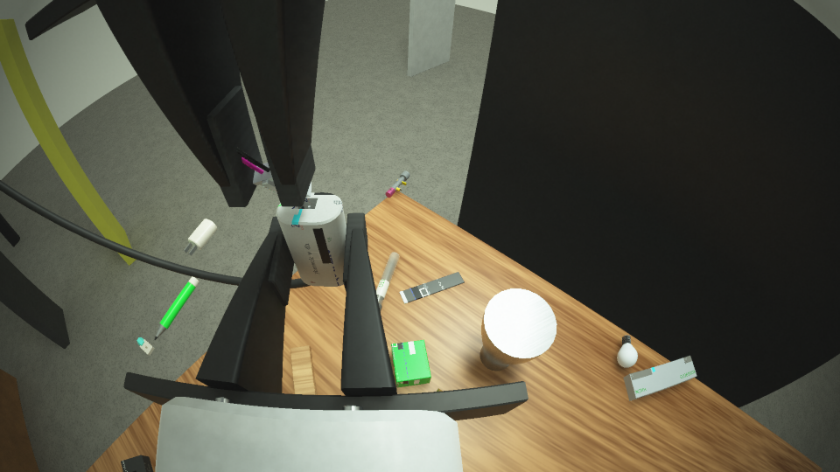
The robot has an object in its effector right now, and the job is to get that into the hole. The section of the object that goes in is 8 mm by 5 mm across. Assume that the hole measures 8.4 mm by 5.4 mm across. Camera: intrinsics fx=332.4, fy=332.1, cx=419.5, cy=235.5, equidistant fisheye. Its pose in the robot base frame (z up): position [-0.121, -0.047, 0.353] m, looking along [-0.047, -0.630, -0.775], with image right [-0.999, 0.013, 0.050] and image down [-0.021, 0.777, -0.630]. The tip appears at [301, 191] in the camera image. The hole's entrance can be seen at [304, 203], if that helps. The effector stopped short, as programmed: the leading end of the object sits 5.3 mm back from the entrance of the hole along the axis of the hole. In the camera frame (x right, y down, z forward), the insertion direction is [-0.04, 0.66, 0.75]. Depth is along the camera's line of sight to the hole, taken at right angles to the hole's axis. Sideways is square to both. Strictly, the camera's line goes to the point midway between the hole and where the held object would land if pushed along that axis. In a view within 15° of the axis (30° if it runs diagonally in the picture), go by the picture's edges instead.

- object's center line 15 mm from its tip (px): [274, 176]
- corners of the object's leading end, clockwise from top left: [292, 187], [312, 182], [311, 196], [292, 201]
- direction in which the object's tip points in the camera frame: [0.26, 0.20, 0.95]
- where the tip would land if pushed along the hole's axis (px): [304, 203]
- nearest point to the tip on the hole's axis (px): [301, 191]

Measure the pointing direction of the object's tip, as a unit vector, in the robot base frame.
[-0.31, -0.44, -0.85]

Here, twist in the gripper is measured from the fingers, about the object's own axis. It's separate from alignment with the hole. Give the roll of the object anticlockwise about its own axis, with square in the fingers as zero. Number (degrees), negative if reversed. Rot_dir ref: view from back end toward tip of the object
5

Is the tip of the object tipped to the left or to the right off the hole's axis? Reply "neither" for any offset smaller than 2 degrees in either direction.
right

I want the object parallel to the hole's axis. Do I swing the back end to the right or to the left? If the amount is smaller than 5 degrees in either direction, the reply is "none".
right

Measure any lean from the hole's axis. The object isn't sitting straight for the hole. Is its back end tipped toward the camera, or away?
Toward

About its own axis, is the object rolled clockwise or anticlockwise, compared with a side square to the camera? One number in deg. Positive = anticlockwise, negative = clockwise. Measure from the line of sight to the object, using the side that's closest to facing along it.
34
